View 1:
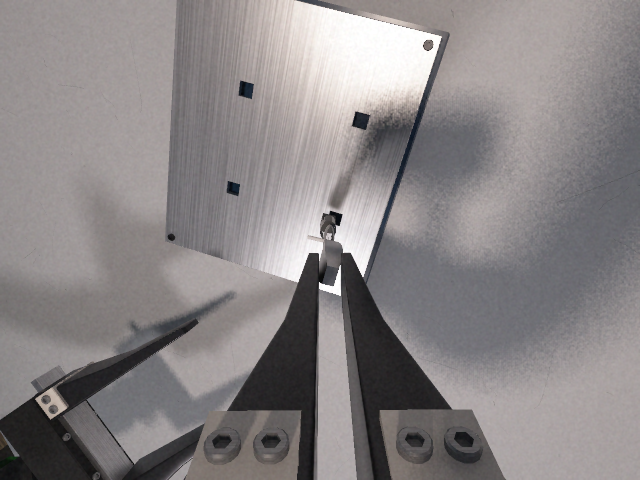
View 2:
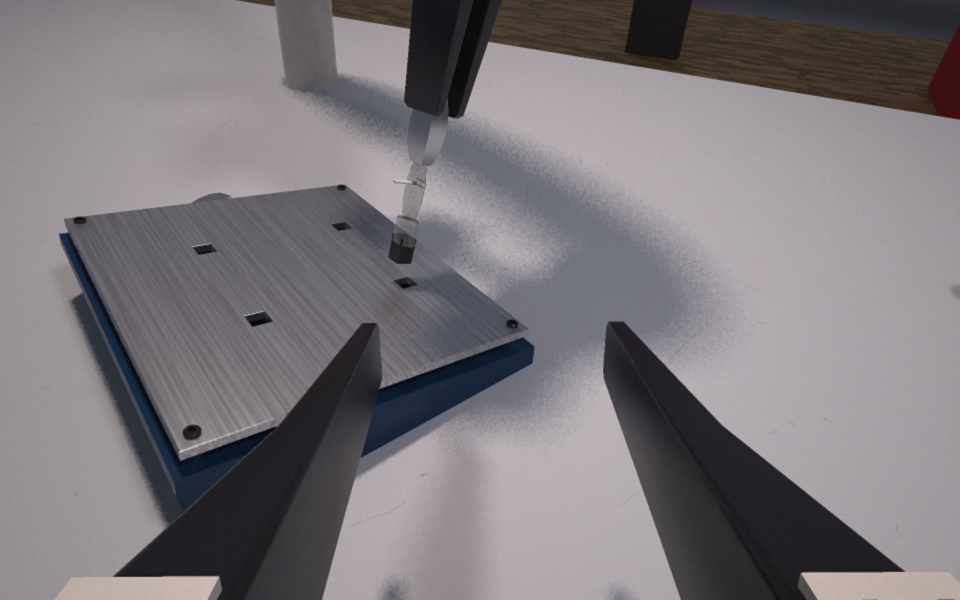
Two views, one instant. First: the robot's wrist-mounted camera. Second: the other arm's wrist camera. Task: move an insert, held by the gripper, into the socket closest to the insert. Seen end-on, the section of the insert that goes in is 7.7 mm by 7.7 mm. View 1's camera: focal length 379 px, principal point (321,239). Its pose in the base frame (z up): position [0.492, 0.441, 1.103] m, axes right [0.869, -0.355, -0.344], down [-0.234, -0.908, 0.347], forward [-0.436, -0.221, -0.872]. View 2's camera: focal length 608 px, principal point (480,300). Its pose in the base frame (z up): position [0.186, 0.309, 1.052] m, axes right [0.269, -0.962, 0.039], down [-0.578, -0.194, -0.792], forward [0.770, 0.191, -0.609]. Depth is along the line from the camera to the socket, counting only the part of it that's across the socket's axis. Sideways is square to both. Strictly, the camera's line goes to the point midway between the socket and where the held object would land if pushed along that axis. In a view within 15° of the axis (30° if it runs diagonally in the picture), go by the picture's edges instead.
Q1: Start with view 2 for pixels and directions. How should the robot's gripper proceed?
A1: Tilt the insert's back end 5° to the left and 10° nearer to the camera, pivoting on its leading end. Shift the insert 3.8 mm to the right. Then slide it straight in.
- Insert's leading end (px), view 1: (327,220)
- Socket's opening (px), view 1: (334,218)
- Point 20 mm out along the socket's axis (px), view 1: (329,230)
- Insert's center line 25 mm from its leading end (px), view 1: (328,234)
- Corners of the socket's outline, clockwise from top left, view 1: (330,210), (342,214), (339,226), (327,222)
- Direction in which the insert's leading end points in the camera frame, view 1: [0.00, -0.36, 0.93]
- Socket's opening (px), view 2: (405,282)
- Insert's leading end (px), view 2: (399,260)
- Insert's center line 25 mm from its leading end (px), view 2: (410,207)
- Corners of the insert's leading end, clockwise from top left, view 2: (387,257), (401,257), (411,264), (397,264)
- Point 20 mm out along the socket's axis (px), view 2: (410,244)
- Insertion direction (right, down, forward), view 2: [-0.16, 0.84, 0.52]
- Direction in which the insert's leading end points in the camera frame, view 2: [-0.24, 0.91, 0.35]
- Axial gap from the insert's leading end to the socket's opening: 10.9 mm
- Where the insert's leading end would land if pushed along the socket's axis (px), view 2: (397,281)
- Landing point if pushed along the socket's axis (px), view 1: (330,214)
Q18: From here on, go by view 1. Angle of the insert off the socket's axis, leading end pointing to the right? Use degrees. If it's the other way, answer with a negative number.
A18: -9
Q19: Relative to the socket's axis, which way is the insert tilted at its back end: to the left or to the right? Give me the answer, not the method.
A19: Right
